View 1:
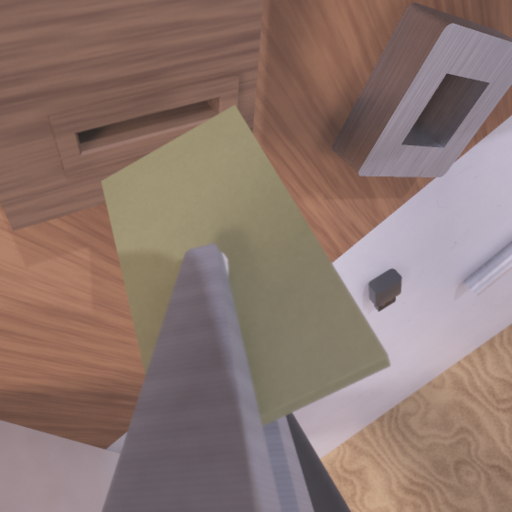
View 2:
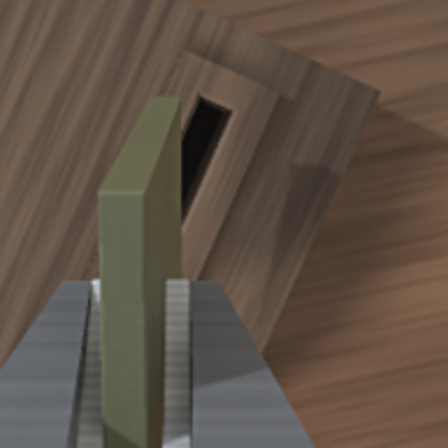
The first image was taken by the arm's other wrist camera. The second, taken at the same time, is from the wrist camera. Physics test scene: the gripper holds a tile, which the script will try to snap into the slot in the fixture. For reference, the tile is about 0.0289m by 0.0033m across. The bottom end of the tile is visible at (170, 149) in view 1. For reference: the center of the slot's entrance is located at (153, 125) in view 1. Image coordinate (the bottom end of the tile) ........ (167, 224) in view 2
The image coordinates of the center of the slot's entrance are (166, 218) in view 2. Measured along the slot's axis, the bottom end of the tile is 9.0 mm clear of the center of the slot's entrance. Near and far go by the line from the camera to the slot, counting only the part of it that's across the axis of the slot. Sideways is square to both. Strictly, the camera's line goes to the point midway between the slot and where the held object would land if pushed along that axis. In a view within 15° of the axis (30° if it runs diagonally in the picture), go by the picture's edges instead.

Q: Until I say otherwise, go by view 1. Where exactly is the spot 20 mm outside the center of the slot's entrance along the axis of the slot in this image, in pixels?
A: (194, 184)
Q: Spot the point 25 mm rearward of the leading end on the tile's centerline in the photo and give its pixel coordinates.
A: (207, 241)
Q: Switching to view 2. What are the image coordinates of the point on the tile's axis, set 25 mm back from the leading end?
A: (152, 282)
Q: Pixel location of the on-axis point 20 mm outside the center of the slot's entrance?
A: (169, 233)
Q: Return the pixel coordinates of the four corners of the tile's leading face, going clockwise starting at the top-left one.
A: (151, 96), (181, 96), (181, 345), (153, 344)
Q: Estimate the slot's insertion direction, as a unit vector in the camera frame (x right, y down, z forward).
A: [-0.02, -0.16, 0.99]
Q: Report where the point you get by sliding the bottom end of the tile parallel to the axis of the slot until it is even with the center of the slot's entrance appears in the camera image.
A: (166, 218)
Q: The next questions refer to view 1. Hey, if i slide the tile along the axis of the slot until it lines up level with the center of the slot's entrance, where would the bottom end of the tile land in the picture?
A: (153, 124)
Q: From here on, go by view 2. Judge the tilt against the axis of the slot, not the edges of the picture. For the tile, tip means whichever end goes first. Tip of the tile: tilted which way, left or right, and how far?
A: 4° to the right
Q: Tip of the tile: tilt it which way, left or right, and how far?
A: 4° to the left
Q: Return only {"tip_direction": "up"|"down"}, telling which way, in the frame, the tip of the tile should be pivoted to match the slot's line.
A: {"tip_direction": "down"}
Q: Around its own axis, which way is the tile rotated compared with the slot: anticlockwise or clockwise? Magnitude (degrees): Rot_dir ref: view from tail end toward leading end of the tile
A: 24° anticlockwise
